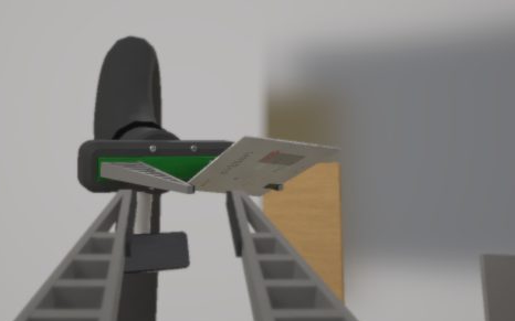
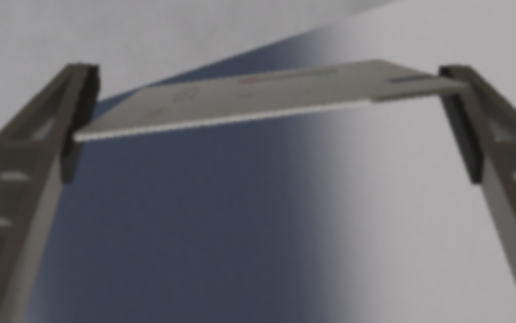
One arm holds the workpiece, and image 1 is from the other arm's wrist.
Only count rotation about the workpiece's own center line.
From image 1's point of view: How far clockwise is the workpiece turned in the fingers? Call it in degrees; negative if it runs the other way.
7.1

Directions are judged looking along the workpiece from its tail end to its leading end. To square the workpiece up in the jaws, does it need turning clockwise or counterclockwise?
clockwise

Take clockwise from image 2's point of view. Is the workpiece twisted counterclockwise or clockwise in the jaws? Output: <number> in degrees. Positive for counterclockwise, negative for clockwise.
7.1
